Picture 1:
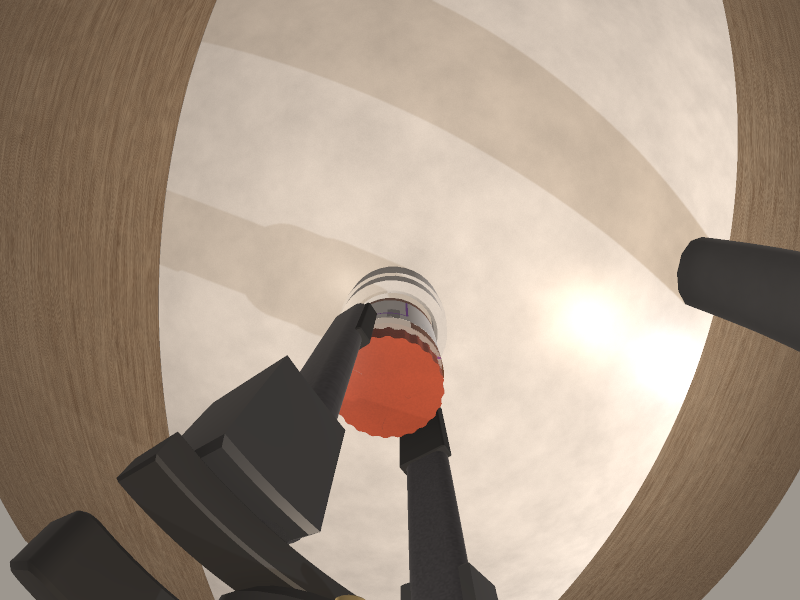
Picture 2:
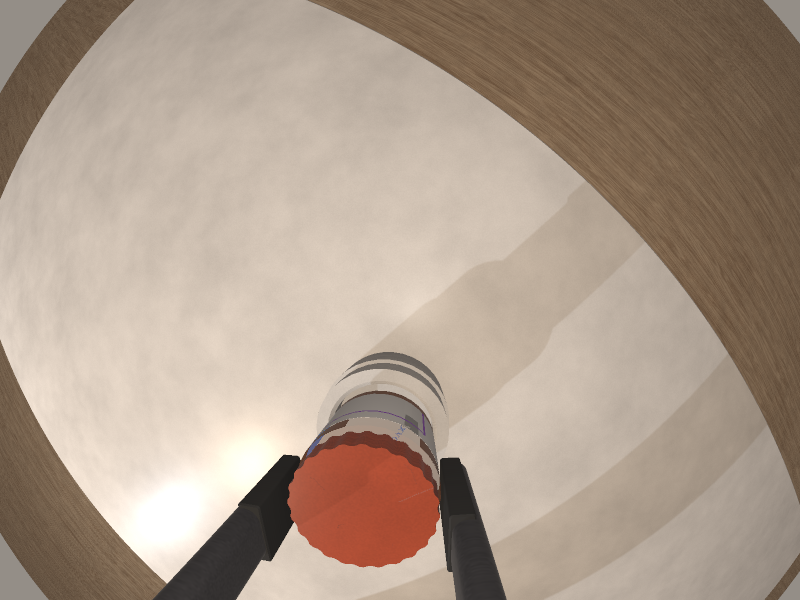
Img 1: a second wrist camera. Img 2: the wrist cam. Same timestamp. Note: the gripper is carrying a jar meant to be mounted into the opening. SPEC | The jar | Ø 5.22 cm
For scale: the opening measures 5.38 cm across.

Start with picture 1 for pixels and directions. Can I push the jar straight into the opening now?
Yes. It's lined up and straight, so slide it straight in.
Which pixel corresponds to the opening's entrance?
(392, 335)
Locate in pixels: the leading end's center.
(391, 339)
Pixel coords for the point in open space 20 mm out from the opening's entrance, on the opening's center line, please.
(391, 346)
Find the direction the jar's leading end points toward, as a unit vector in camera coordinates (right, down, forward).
[0.00, -0.22, 0.98]
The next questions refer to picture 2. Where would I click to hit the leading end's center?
(381, 439)
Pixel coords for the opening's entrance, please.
(381, 433)
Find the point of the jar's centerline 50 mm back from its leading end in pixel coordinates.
(368, 486)
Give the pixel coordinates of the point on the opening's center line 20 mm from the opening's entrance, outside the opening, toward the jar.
(377, 448)
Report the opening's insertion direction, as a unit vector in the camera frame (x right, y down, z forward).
[0.04, 0.02, 1.00]
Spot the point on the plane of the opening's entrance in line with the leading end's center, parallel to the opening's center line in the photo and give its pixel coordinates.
(382, 433)
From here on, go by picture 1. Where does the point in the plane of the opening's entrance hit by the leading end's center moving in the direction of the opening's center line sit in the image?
(391, 334)
